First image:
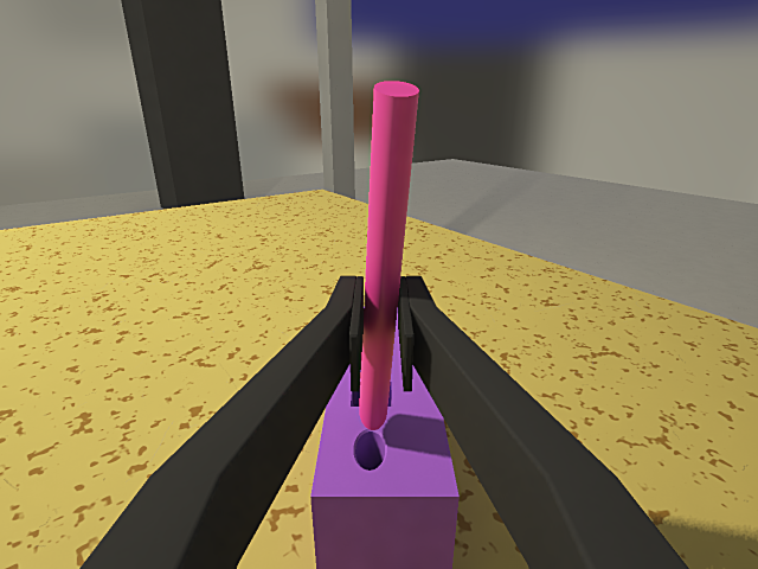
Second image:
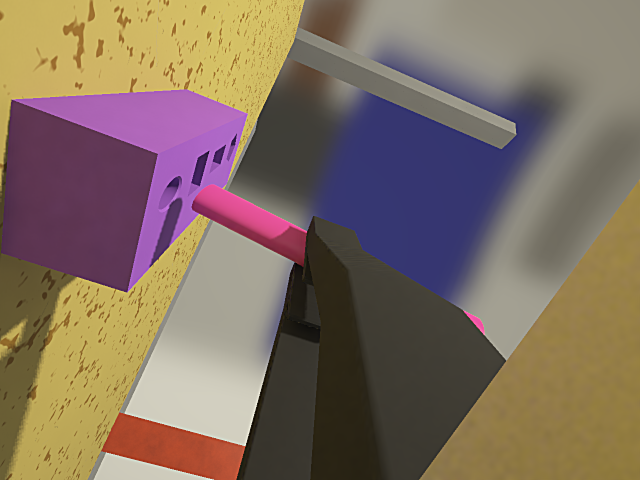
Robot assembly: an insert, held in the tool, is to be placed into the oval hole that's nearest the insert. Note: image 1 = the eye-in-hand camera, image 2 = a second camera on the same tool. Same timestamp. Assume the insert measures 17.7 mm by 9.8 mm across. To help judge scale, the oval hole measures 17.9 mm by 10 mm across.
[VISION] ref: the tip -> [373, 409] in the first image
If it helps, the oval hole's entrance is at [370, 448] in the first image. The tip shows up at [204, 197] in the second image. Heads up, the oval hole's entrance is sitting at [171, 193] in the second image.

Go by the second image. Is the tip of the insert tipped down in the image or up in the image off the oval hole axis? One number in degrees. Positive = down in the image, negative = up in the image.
-7
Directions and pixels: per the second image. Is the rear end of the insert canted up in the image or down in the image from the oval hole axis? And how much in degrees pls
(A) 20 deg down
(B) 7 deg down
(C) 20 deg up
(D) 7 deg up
B
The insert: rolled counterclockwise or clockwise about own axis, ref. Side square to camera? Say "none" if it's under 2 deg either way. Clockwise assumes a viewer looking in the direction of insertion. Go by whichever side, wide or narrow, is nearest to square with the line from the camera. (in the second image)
counterclockwise
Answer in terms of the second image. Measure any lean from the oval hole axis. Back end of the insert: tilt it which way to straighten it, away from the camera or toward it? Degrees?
Away from the camera, 9°
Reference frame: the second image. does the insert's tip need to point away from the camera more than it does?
no
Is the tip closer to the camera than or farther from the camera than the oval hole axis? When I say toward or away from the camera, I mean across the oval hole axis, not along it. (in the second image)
farther
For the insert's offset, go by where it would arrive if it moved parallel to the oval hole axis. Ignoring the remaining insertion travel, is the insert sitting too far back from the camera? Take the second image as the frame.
Yes.
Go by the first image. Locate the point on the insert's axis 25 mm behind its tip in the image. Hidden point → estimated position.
[377, 356]
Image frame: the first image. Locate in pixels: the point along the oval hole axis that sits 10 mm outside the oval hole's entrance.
[370, 424]
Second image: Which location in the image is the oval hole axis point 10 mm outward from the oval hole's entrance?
[201, 204]
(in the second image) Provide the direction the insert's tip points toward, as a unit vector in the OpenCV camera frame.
[-0.89, -0.45, 0.02]
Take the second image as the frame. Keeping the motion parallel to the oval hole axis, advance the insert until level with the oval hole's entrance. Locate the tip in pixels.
[180, 188]
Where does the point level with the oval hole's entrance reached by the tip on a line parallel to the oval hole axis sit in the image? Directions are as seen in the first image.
[373, 429]
